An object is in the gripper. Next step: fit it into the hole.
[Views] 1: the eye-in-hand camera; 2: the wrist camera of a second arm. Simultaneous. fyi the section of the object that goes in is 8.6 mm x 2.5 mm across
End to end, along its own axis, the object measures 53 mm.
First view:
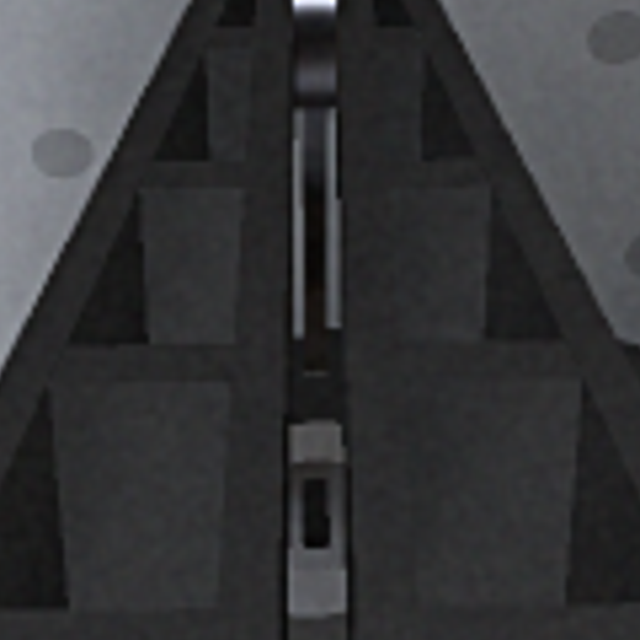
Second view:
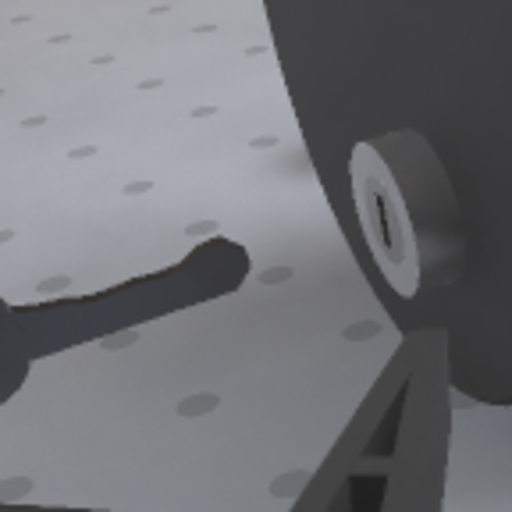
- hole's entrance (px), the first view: (315, 513)
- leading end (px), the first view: (316, 366)
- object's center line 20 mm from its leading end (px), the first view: (315, 207)
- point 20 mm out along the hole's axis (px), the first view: (305, 377)
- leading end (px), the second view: (247, 256)
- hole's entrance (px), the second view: (383, 220)
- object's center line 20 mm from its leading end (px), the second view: (117, 300)
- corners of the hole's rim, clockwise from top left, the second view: (375, 191), (382, 197), (392, 249), (384, 242)
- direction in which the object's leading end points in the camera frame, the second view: [0.88, -0.33, 0.34]
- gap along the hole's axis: 22 mm
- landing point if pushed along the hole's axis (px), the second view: (380, 214)
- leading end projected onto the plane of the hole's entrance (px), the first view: (326, 517)
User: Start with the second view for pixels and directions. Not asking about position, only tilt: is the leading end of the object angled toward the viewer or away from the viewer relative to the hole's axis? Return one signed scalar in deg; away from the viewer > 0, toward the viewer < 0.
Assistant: -3.5
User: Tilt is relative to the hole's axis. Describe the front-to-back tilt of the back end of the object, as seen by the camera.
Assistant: Leaning away from the camera
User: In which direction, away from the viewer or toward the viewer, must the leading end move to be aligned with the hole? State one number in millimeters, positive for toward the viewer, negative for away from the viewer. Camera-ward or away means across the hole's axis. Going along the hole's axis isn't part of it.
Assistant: 1
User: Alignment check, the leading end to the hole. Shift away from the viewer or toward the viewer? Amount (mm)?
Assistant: 1 mm toward
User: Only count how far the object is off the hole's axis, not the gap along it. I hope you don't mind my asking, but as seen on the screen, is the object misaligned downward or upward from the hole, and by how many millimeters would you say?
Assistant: Upward, 1 mm
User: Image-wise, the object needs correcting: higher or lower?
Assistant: Lower
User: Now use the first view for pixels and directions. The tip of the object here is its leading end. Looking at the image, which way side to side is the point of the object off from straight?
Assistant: Left
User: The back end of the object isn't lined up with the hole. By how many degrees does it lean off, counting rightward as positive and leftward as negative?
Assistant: +2.7°
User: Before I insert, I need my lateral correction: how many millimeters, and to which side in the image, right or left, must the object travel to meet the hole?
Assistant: 1 mm, left
